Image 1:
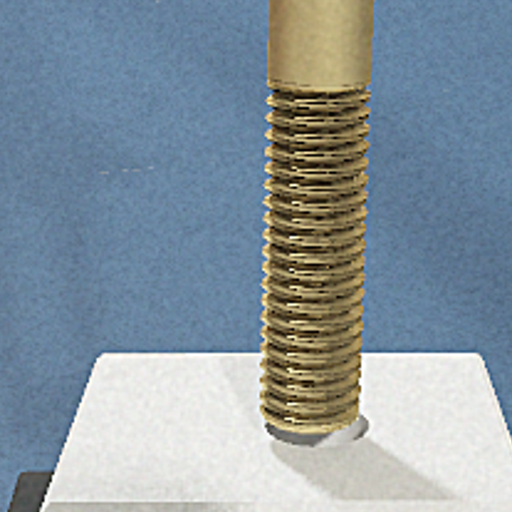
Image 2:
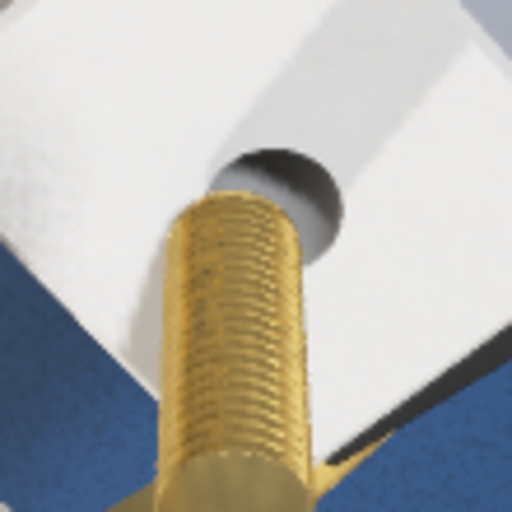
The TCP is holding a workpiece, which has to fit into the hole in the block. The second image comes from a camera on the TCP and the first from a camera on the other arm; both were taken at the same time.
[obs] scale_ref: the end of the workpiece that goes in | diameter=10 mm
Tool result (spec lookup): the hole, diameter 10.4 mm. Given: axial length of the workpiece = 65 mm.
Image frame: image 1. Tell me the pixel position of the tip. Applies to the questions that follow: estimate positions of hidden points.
x=309, y=413
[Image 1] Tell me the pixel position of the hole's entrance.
x=317, y=424
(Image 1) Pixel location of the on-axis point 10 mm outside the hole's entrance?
x=317, y=326
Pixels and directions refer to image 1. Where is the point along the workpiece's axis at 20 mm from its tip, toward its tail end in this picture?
x=315, y=211
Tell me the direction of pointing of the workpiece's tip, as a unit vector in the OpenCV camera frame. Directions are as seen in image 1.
[-0.03, 0.99, 0.15]
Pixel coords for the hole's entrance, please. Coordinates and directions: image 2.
x=273, y=212
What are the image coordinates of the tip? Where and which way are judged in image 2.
x=233, y=246
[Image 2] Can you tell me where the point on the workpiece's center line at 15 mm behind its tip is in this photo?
x=234, y=359
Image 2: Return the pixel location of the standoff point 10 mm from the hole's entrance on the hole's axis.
x=276, y=278
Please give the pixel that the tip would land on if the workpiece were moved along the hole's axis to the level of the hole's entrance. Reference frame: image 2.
x=233, y=230
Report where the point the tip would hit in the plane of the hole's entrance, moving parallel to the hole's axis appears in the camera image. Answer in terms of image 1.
x=309, y=438
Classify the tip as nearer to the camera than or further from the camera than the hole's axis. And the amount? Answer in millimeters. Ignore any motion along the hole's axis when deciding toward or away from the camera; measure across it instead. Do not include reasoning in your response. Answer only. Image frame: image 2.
1 mm further
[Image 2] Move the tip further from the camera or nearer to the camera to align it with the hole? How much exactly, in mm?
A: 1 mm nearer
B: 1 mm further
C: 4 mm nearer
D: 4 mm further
A
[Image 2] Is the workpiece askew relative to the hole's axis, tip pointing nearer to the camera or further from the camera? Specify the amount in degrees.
2 degrees nearer
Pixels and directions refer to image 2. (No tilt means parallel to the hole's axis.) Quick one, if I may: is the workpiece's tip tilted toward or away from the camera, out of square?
Toward
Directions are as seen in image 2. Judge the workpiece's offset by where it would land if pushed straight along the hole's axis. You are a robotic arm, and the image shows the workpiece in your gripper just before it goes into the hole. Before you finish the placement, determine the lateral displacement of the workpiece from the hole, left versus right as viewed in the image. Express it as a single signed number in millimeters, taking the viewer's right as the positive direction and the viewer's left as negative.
-3 mm
